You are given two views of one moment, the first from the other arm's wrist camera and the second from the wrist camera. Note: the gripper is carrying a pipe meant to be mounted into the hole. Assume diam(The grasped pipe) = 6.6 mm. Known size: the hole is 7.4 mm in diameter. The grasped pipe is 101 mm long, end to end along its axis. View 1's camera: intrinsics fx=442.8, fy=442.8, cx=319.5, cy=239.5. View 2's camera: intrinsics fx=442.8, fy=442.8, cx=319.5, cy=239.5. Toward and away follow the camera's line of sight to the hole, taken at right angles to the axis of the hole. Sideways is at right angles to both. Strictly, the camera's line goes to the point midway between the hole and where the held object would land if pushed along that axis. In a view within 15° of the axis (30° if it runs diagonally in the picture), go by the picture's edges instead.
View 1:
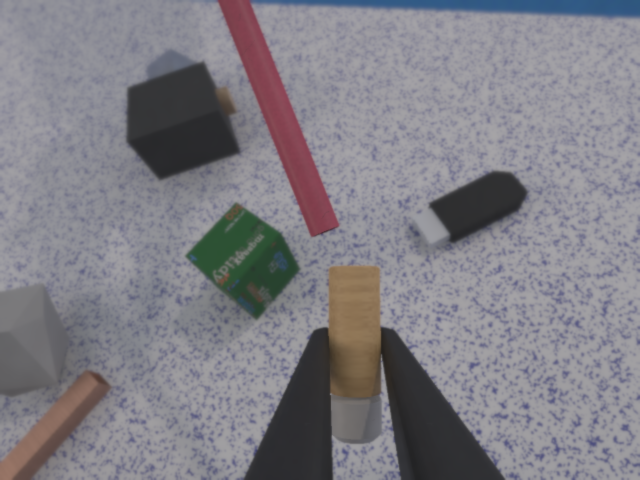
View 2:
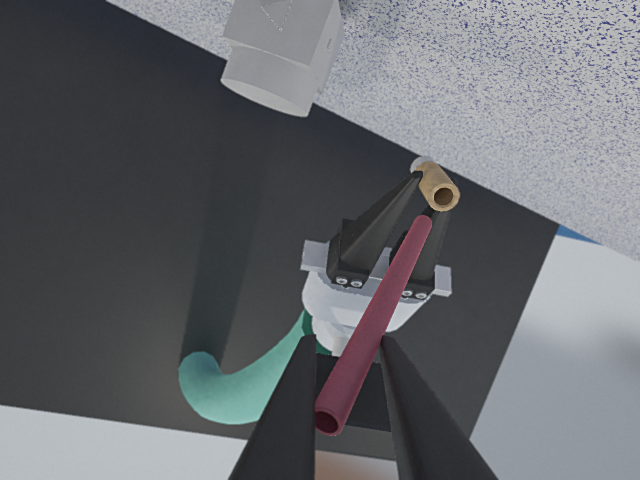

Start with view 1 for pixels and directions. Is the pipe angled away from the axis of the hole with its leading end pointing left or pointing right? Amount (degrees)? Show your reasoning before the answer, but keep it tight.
Leading end at (325, 231)
50 mm back along its center line: (240, 18)
If it were straight, that would be at (325, 11)
The difference has a component of 82.1 px left
At about 4.49 px/mm, that's 82.1 / 4.49 = 18.3 mm
Its back end leans asin(18.3 / 50) = 21° that way, so its leading end points right
So: 21° right
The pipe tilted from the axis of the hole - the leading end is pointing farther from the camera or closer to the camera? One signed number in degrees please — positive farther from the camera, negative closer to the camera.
+5
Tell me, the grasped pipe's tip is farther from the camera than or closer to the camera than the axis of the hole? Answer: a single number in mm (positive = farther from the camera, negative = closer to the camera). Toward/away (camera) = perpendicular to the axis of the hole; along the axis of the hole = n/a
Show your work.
View 1: leading end at (325, 231), hole at (354, 266)
View 2: leading end at (423, 223), hole at (443, 197)
Let g be the gap along the axis, d the offset away from view 1's camera, and s the offset to the right in view 1
s ≈ -6.3 mm
In view 1 it looks 7.5 mm out along the axis: 1.0 g - 0.05 d = 7.5
In view 2 it looks -11.5 mm across the axis (right is positive): 0.8 d + 0.6 s = -11.5
Solving: g = 7.0 mm, d = -9.6 mm
So: -9.6
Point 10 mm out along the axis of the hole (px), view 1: (353, 224)
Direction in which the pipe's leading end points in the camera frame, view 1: [0.37, 0.93, -0.05]
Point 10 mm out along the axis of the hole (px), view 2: (450, 207)
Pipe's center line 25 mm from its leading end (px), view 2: (409, 251)
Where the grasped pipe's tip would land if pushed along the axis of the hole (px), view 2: (419, 216)
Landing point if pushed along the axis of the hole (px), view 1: (325, 264)
